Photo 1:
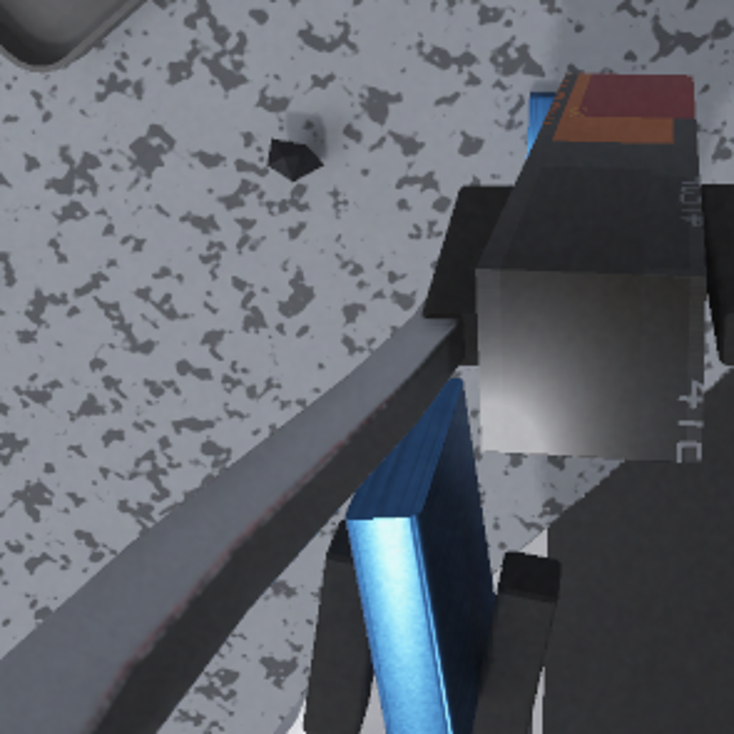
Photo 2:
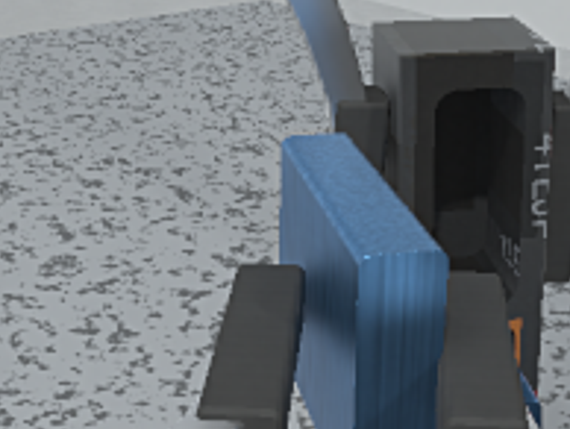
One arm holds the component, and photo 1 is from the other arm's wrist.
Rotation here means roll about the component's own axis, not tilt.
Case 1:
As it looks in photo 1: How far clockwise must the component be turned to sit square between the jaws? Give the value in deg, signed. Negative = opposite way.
0
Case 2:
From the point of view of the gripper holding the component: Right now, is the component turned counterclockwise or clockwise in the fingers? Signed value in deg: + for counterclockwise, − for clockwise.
0
